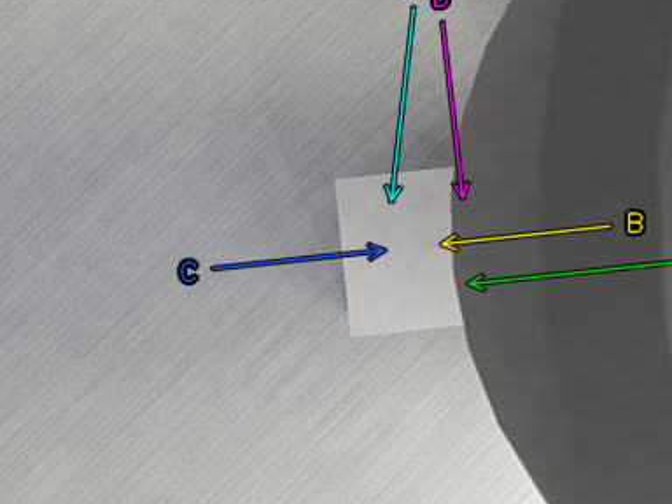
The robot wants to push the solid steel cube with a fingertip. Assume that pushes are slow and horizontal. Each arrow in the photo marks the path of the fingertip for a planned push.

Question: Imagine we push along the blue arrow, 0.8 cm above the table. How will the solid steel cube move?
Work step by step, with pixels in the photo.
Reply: The push goes from [212, 268] to [383, 250].
In the photo, it goes mostly right.
The center of mass is at [416, 247].
The push's line passes through the center of mass.
Pushing right, through the center of mass, slides it with almost no turn.
Answer: It slides along with almost no turn.
